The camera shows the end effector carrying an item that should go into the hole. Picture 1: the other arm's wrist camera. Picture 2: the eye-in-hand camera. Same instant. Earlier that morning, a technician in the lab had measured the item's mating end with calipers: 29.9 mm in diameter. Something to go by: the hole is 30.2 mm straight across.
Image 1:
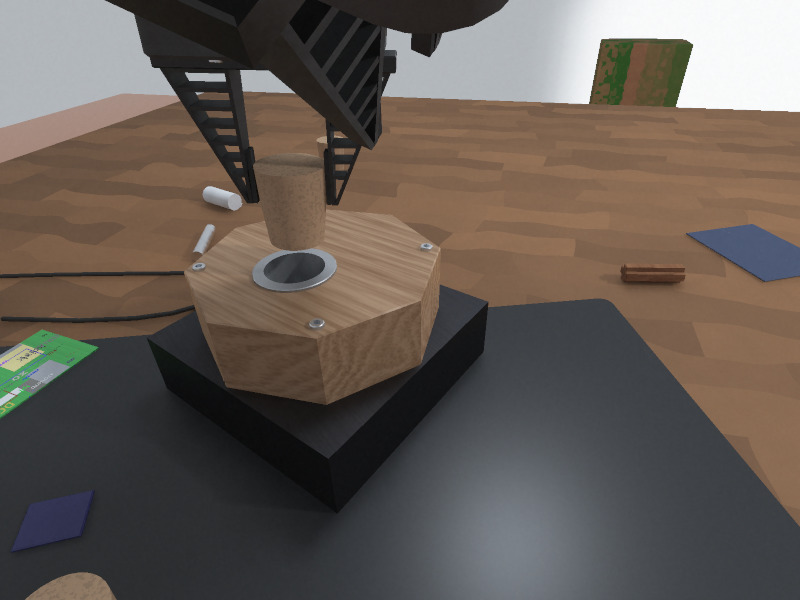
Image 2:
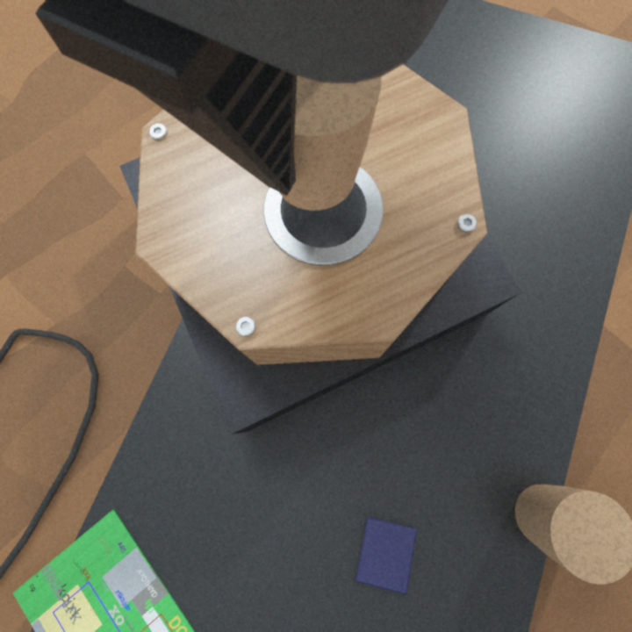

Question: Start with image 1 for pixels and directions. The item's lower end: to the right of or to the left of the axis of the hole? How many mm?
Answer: 3.7 mm right
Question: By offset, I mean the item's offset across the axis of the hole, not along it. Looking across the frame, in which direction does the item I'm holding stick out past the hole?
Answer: To the right.
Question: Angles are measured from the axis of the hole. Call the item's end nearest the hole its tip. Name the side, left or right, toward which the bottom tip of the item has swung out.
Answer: left
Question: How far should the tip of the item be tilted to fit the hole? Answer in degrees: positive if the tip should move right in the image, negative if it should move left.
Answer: +3°
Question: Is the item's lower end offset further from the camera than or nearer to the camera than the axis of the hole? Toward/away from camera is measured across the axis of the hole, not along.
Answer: Further
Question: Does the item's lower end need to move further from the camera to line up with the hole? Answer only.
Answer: No
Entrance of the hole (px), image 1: (294, 267)
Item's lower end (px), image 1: (297, 238)
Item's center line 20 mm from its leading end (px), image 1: (293, 199)
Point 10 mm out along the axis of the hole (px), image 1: (291, 249)
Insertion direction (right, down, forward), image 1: [0.02, 0.83, 0.56]
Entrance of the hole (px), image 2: (323, 207)
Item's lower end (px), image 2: (314, 173)
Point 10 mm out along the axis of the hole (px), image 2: (323, 192)
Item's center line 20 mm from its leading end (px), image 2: (314, 129)
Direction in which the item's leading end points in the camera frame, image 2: [0.00, 0.28, 0.96]
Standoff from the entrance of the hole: 13.7 mm
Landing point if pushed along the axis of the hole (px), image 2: (315, 195)
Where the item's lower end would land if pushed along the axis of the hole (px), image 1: (301, 262)
